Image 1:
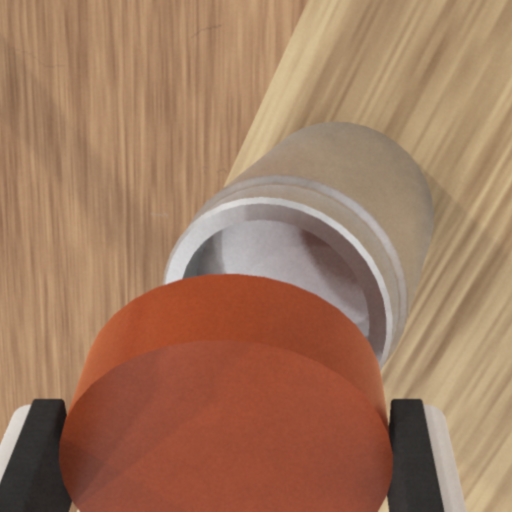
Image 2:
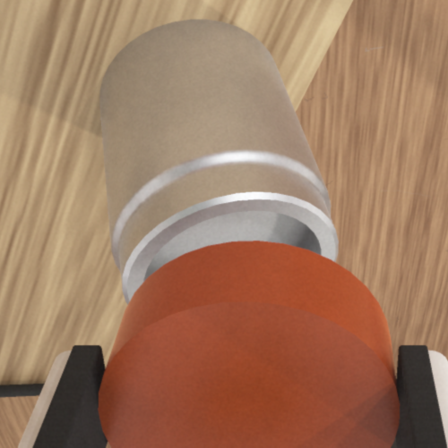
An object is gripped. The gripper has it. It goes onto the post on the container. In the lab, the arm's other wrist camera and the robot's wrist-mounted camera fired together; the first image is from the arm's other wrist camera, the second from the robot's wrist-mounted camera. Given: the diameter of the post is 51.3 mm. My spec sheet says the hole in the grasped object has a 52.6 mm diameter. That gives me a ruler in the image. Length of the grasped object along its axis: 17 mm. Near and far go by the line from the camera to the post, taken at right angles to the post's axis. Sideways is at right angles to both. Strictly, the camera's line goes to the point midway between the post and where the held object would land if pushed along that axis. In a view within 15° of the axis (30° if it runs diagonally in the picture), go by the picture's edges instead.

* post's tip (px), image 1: (271, 314)
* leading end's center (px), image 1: (233, 394)
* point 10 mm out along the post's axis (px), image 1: (256, 336)
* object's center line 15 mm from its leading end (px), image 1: (227, 460)
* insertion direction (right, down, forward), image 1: [0.27, -0.22, 0.94]
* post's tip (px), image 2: (235, 274)
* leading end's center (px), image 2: (255, 348)
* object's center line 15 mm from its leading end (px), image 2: (250, 409)
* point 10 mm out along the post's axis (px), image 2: (243, 309)
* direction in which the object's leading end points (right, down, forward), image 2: [0.00, -0.44, 0.90]
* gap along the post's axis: 23.4 mm
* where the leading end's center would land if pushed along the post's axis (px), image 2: (234, 260)
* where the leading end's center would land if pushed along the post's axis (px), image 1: (270, 336)
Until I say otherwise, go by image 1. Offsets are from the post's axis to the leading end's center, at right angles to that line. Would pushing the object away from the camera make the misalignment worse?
Yes
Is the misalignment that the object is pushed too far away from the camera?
Yes
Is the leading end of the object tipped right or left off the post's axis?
left
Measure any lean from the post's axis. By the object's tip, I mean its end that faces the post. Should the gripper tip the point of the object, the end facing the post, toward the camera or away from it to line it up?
Away from it
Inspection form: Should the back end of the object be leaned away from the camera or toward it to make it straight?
The back end should be leaned 4° toward the camera.
